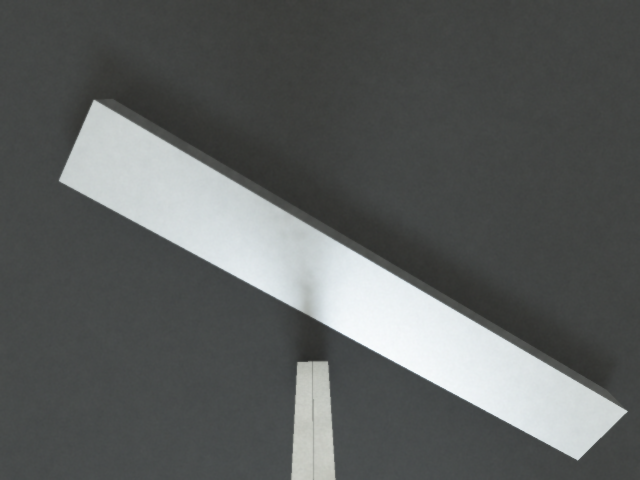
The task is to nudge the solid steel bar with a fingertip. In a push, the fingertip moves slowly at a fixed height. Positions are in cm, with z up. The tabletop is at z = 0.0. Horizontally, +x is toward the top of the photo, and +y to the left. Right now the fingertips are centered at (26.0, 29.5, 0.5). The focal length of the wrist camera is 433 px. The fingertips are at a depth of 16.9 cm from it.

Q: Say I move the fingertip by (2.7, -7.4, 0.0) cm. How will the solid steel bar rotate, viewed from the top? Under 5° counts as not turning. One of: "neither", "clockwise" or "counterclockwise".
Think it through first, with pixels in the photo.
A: The push goes from (312, 379) to (509, 316).
In the photo, it goes mostly right.
The center of mass is at (372, 300).
The push's line passes below the center of mass.
Pushing right, below the center of mass, turns it counterclockwise.
Answer: counterclockwise
